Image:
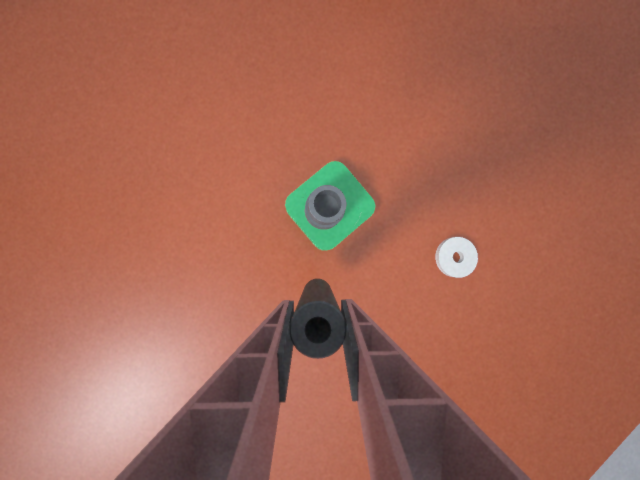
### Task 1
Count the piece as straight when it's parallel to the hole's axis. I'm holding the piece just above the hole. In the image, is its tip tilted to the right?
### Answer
Yes

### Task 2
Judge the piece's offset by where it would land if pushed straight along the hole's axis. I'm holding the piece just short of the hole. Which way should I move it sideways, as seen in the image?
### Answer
Right.

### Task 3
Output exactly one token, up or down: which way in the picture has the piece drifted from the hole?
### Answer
down

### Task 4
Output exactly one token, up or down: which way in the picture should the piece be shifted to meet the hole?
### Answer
up
